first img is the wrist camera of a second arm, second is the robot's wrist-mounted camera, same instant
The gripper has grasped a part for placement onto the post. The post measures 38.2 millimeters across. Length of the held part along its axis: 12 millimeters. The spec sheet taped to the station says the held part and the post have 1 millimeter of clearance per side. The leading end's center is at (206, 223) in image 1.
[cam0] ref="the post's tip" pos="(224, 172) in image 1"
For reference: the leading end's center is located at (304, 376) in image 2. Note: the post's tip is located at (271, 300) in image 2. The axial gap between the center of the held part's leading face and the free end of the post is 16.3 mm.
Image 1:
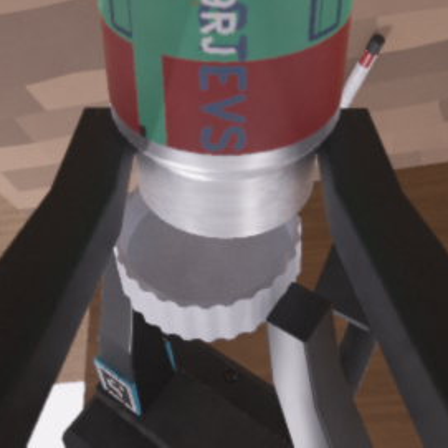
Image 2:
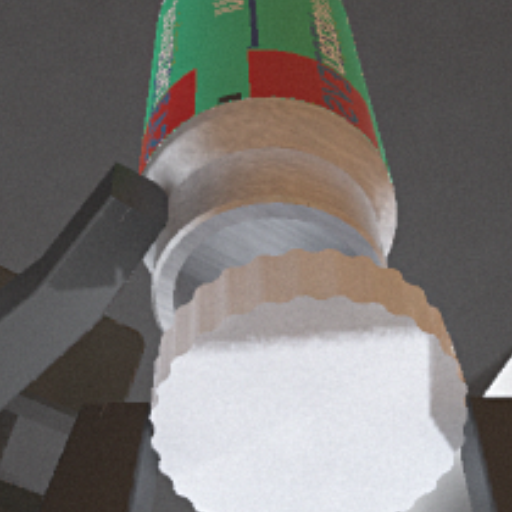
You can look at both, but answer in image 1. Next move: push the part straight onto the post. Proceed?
No. Tilt the part's rear end 3° left and 4° closer to the camera, pivoting on its leading end. Move the part 4.3 mm right and 1.0 mm closer to the camera. Then slide it straight on.
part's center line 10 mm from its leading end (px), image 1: (208, 251)
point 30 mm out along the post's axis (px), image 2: (281, 438)
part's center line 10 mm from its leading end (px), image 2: (310, 421)
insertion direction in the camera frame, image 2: [-0.06, -0.61, 0.79]
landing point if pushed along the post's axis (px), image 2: (297, 307)
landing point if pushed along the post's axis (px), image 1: (205, 169)
